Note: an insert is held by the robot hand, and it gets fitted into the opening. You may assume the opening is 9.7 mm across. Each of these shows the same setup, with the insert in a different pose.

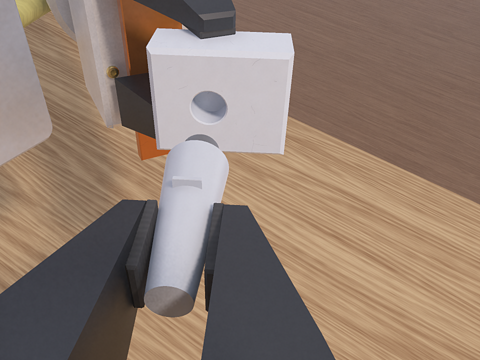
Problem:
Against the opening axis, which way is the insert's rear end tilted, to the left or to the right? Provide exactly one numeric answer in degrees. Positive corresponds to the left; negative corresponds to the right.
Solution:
0

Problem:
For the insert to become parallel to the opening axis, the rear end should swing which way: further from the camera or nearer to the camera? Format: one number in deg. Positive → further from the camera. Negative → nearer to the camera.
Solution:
0

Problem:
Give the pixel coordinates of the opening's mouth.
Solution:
(208, 108)

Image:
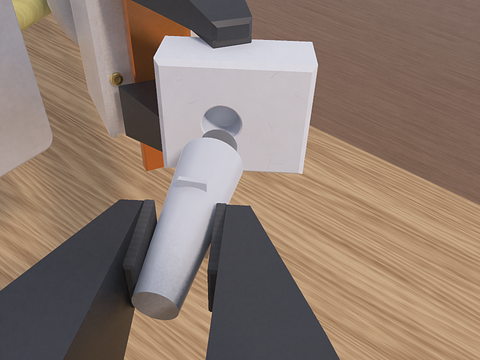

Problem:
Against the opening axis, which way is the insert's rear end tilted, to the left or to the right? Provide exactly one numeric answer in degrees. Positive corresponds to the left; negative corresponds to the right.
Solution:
+8

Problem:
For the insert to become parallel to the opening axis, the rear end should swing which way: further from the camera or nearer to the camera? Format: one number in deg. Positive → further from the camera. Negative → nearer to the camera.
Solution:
-6

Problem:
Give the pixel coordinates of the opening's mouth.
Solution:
(221, 124)

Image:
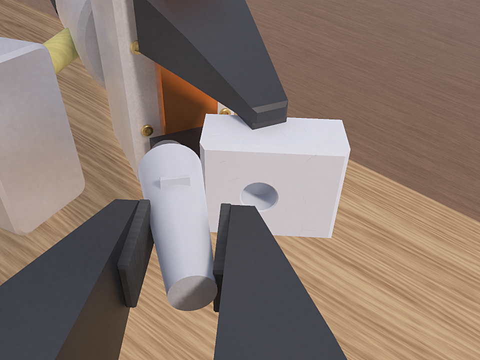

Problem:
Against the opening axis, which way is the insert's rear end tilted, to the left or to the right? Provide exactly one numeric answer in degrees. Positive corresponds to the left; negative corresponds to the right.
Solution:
-15

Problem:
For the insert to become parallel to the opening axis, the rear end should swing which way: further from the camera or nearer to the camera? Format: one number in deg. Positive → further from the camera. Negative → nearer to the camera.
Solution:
+6

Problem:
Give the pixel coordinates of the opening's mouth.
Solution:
(259, 197)

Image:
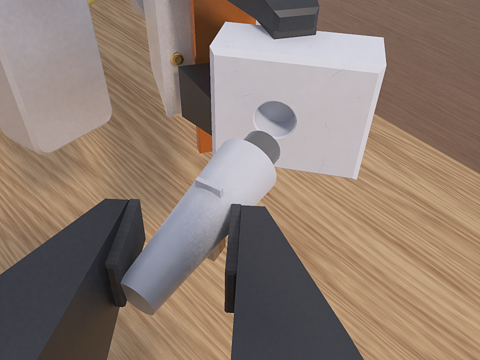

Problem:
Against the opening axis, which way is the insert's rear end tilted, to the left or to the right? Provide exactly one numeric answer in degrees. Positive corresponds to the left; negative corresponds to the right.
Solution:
+18

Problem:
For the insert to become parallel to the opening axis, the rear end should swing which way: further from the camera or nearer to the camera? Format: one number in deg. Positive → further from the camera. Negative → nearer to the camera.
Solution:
-10

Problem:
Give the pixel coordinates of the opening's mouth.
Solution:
(274, 120)

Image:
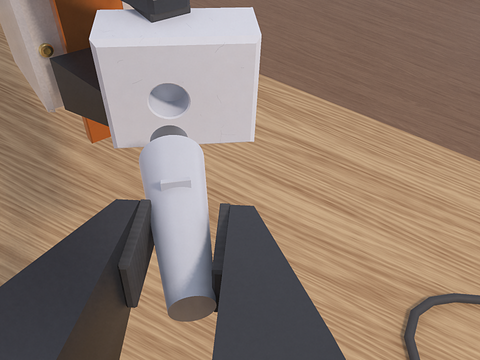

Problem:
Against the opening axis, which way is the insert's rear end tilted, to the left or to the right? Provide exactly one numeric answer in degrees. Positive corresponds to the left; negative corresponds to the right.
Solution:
-5

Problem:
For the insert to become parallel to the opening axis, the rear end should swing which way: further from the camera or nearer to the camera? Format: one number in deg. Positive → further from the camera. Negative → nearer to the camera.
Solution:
+1

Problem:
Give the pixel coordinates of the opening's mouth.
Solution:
(168, 101)

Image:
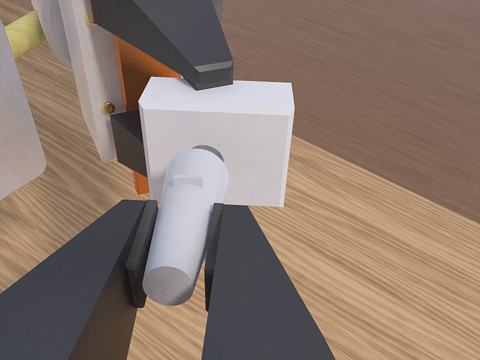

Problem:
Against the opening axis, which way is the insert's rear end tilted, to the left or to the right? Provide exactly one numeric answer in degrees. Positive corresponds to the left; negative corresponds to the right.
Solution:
+1

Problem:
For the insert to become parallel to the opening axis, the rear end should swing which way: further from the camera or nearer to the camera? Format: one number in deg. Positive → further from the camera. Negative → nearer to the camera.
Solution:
+8

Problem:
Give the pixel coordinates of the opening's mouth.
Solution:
(204, 162)

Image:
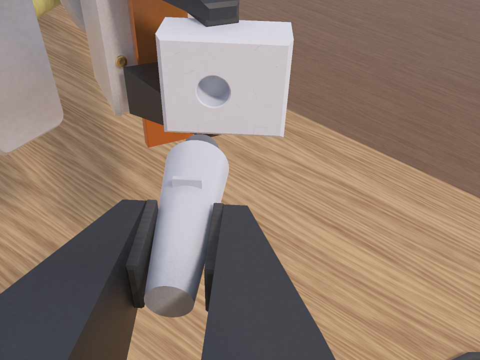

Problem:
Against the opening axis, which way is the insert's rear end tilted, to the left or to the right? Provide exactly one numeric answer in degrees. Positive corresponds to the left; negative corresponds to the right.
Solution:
0

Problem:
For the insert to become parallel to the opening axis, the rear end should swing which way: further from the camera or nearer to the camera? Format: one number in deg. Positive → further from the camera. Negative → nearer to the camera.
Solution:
0

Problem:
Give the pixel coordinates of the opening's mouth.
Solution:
(213, 92)

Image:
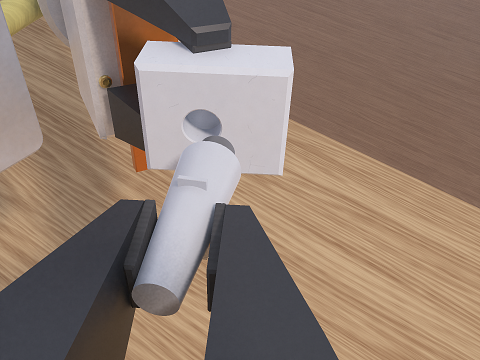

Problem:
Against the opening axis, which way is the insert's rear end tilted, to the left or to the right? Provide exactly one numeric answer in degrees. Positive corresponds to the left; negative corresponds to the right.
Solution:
+8

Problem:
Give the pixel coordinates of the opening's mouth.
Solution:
(201, 127)
